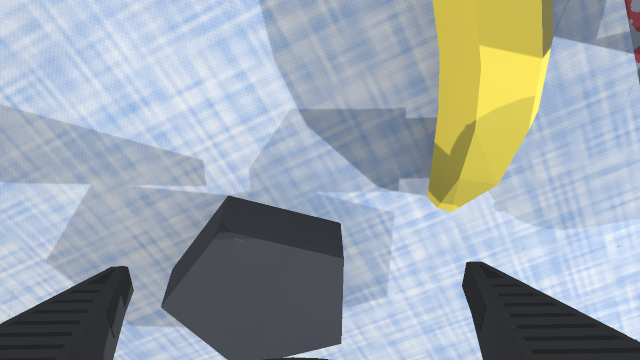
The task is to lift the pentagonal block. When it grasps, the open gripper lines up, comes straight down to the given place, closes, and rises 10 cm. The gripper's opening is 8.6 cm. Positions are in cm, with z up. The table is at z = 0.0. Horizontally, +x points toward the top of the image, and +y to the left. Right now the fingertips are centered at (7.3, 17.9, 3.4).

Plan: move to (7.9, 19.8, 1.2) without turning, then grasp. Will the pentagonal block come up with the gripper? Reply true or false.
false

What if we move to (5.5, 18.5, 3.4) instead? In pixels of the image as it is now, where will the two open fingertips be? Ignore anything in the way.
(120, 327) and (432, 322)

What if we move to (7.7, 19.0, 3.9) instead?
(77, 280) and (428, 275)

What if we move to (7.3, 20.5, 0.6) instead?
(69, 216) and (356, 212)

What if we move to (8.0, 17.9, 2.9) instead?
(131, 244) and (462, 240)
